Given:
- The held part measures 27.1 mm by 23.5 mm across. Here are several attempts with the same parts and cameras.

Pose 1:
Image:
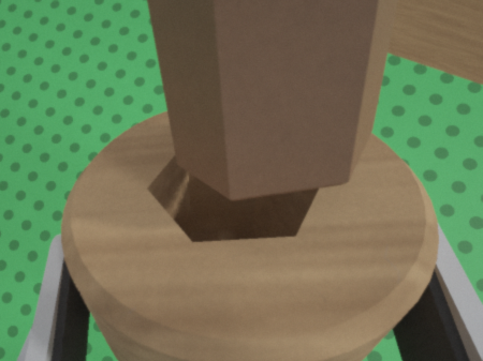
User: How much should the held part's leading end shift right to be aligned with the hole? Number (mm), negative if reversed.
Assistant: -4.7
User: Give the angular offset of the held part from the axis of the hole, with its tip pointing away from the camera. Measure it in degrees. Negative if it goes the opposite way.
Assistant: -9
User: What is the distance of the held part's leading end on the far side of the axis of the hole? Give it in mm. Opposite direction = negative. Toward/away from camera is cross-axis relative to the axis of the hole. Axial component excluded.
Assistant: 1.4
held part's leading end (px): (269, 153)
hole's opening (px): (233, 181)
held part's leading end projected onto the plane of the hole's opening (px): (265, 177)

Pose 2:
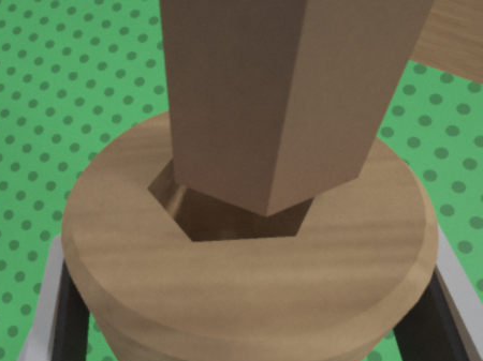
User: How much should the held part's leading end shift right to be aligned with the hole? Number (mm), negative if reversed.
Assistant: -3.2
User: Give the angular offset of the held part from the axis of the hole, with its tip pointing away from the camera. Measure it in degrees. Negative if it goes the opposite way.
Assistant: 0
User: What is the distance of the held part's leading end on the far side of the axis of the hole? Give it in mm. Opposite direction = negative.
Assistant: 1.1
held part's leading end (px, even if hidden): (258, 153)
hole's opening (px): (233, 181)
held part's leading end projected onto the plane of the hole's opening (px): (254, 177)

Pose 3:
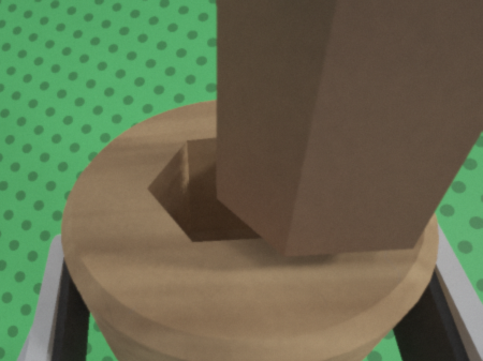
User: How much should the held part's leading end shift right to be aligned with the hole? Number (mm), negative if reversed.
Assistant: -11.8
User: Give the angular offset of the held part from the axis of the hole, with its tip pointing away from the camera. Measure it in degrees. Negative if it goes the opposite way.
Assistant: -4
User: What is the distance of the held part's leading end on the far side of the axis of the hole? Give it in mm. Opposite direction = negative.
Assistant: -3.6
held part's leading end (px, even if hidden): (317, 193)
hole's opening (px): (233, 181)
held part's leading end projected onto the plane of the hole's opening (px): (312, 207)

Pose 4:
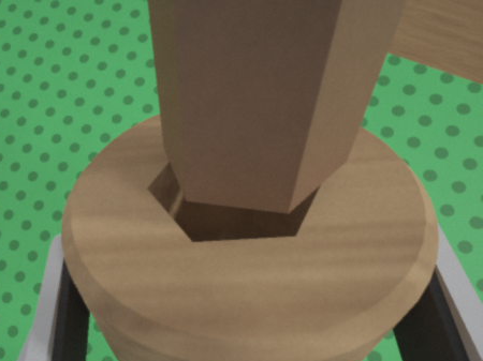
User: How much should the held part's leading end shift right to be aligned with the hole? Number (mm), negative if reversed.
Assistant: -1.8
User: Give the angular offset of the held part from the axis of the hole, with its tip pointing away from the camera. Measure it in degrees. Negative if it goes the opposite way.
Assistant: -1
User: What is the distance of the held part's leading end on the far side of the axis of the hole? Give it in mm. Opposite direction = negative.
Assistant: 2.3
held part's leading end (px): (247, 157)
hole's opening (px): (233, 181)
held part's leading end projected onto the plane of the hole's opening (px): (246, 172)

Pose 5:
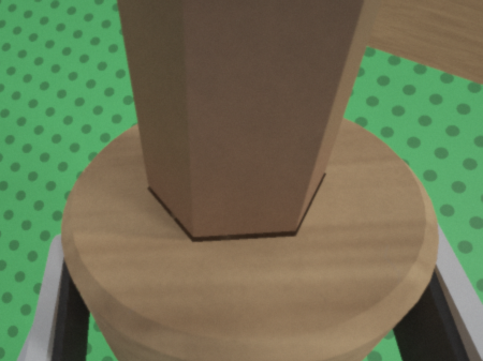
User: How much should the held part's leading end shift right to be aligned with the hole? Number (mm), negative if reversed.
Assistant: 0.0
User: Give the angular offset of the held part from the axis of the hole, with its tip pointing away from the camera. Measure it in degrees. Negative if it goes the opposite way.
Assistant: 0
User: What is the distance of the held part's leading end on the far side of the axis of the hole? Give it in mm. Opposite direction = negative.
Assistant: 0.0
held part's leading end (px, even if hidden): (233, 180)
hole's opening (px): (233, 181)
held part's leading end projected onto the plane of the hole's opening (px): (233, 181)

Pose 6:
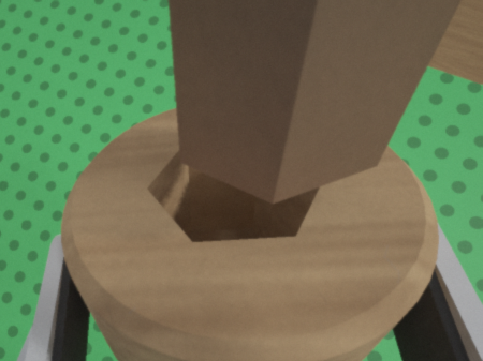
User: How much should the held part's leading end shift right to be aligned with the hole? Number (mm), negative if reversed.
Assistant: -4.6
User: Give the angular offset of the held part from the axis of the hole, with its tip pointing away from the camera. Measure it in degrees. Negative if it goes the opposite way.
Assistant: 2
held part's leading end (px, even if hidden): (271, 135)
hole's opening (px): (233, 181)
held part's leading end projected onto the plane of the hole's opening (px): (264, 180)

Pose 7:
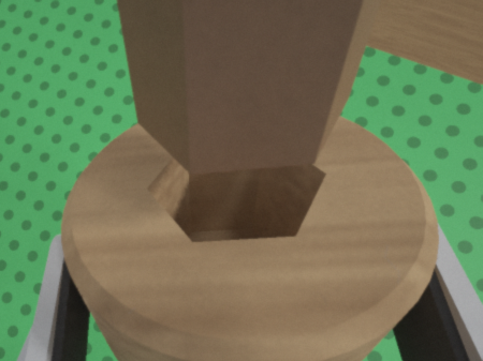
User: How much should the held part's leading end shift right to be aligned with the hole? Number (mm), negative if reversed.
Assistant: 0.0
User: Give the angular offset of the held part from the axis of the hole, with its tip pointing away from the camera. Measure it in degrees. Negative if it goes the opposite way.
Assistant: 0
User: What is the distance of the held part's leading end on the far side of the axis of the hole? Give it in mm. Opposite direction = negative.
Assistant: 0.2
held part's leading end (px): (238, 116)
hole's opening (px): (233, 181)
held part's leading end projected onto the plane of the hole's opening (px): (233, 180)
